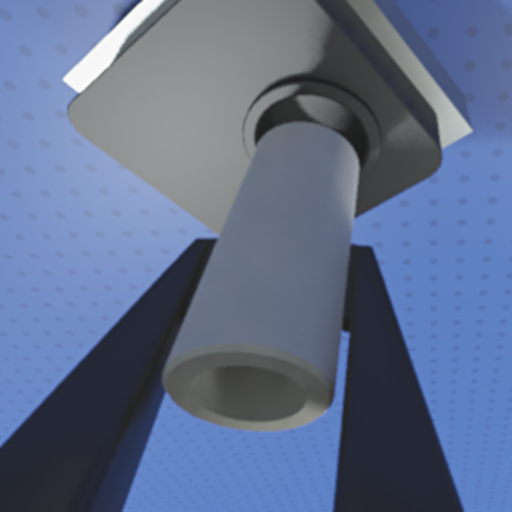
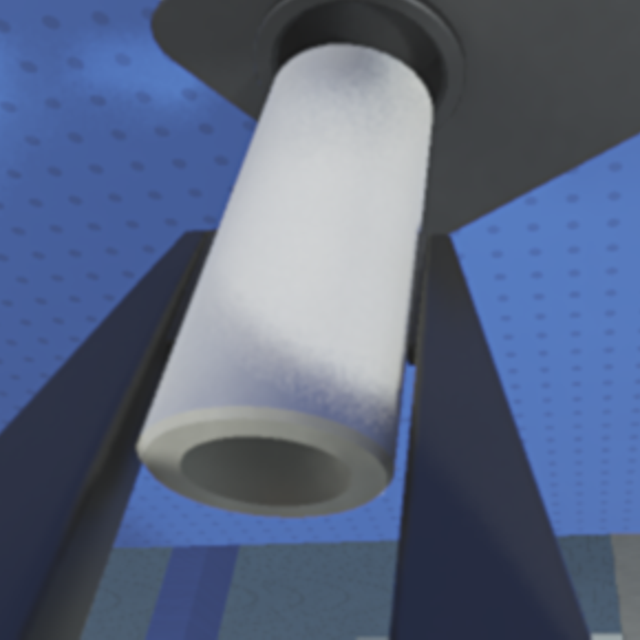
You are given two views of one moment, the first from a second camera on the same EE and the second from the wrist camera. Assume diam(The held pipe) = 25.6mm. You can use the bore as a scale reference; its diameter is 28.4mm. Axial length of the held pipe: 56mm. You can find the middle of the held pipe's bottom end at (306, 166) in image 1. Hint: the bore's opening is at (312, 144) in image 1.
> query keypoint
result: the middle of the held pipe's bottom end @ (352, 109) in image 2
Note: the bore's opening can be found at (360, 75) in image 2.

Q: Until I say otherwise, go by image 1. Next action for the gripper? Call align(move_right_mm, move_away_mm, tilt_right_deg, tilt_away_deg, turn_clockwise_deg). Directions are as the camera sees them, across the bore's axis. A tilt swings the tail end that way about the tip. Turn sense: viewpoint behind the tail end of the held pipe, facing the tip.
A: align(0.0, 0.0, 0, 0, 0)
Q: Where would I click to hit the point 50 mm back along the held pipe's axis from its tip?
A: (258, 357)
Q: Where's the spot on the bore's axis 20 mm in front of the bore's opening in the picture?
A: (299, 195)
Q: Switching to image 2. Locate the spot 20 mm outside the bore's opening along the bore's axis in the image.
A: (341, 157)
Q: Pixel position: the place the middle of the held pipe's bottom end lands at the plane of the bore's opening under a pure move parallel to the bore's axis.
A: (360, 74)
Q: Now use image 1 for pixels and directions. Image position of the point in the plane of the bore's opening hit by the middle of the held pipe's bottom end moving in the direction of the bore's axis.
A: (312, 144)
